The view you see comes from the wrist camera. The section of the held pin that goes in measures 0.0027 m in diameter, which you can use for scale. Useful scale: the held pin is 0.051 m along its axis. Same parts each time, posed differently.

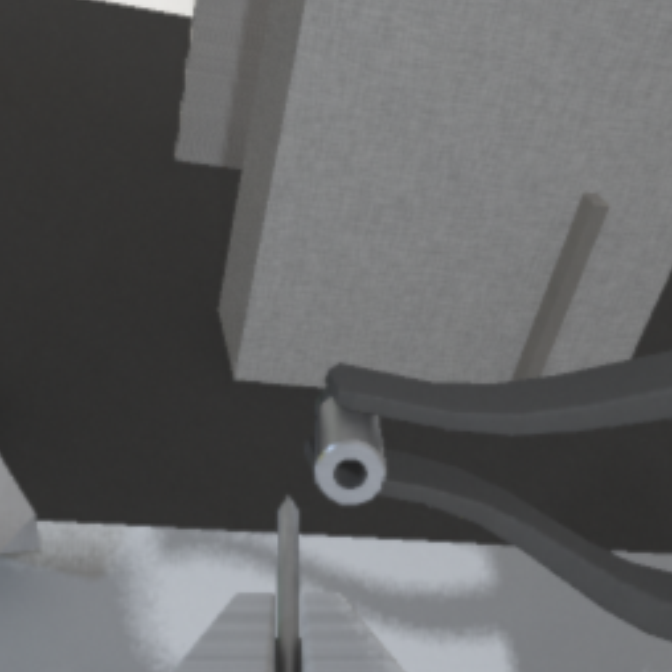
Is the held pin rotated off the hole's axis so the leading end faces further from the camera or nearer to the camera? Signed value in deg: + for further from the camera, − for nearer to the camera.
-3
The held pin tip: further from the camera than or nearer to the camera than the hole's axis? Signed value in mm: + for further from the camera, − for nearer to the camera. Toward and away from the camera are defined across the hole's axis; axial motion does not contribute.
-0.4
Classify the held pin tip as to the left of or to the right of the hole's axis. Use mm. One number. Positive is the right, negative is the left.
-8.4
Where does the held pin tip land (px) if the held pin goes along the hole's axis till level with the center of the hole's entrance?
[289, 471]
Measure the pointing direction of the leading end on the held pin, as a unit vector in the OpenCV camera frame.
[0.00, -0.52, 0.85]
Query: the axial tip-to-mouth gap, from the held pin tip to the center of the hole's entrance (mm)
8.0

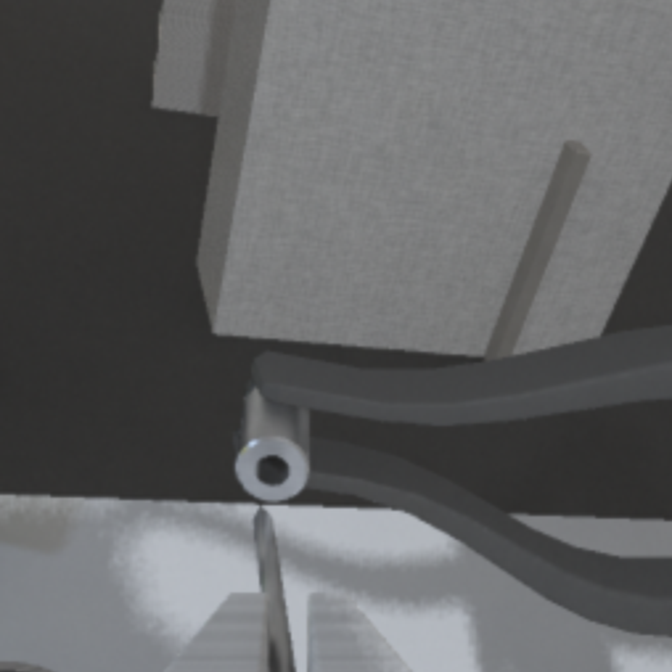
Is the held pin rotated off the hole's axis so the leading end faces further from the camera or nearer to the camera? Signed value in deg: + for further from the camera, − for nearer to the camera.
+3
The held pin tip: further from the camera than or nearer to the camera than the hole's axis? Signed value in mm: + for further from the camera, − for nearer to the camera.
+3.1
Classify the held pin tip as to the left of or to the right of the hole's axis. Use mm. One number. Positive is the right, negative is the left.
-1.2
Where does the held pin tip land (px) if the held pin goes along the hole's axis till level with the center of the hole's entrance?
[262, 489]
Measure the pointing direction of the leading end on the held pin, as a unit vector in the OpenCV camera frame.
[-0.09, -0.49, 0.87]
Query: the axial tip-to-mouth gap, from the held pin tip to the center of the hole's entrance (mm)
4.6

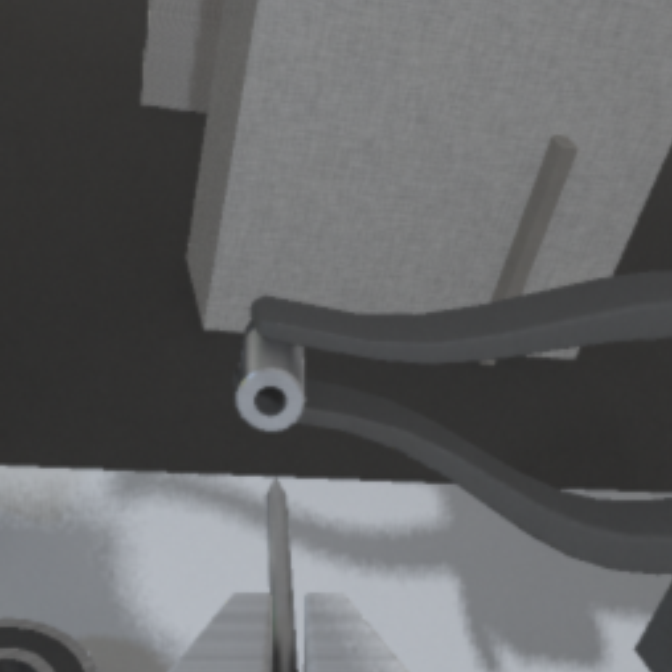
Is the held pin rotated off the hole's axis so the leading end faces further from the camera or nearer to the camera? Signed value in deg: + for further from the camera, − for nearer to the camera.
-5
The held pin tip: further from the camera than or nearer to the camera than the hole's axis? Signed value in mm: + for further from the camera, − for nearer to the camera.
+3.1
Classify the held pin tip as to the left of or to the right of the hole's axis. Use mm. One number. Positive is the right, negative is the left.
+1.0
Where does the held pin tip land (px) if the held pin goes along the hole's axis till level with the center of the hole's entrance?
[276, 421]
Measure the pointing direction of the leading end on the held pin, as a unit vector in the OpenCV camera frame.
[-0.04, -0.60, 0.80]
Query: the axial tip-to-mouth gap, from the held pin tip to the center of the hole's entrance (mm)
17.7

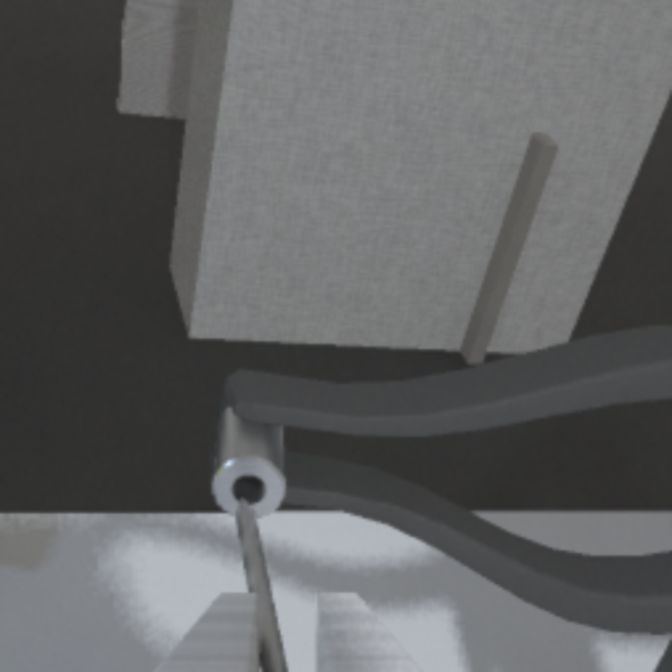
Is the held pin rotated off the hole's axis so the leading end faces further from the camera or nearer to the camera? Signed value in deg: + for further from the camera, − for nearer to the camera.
0
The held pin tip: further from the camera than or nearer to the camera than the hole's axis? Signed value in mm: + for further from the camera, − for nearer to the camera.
-0.9
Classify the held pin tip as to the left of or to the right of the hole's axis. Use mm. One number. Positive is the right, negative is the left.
-0.9
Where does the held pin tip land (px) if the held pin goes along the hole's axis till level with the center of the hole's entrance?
[242, 484]
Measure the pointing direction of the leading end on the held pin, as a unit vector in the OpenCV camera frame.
[-0.13, -0.52, 0.85]
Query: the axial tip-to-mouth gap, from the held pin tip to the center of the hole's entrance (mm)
4.1
